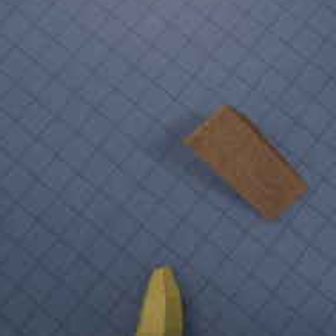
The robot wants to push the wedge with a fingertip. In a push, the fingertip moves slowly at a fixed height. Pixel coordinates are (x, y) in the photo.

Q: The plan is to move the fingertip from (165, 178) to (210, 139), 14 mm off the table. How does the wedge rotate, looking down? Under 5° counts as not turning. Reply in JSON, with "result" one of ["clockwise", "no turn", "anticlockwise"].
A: {"result": "clockwise"}
